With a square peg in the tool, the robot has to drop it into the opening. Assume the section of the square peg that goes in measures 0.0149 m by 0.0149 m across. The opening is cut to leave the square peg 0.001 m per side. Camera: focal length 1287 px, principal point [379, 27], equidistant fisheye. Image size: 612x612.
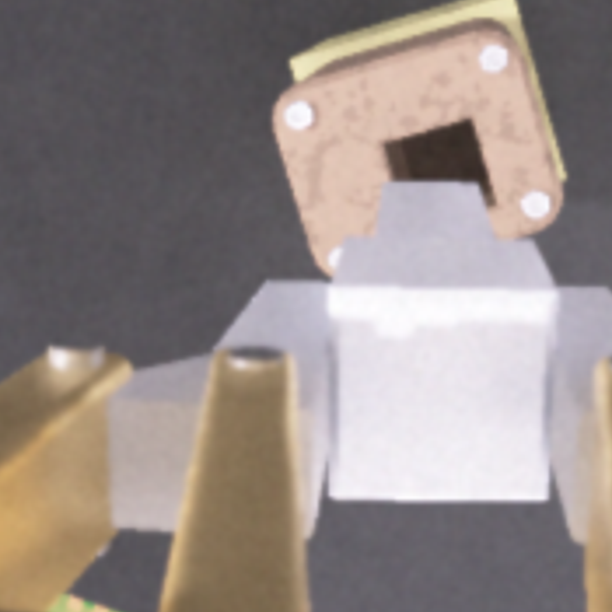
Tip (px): [429, 228]
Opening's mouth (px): [440, 175]
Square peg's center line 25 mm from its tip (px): [431, 261]
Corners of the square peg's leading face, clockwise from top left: [382, 181], [477, 183], [474, 275], [381, 273]
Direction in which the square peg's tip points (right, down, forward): [0.02, -0.03, 1.00]

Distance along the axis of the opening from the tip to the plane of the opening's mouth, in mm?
Hard to tell from nearly end-on: roughly 28 to 53 mm. A look from the side would settle it.
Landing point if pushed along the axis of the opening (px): [434, 193]
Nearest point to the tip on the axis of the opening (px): [435, 207]
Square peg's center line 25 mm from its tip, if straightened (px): [423, 264]

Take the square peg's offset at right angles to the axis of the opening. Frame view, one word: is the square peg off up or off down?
down

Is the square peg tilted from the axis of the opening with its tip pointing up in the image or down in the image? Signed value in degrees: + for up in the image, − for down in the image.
-1.1

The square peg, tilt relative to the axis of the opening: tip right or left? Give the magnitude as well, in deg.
2.6° left

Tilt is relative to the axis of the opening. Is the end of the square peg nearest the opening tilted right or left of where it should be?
left

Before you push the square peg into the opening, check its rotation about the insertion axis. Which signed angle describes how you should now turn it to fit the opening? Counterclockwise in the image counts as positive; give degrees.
+17.7°

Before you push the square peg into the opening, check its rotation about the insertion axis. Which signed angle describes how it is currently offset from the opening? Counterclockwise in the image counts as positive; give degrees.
-17.7°
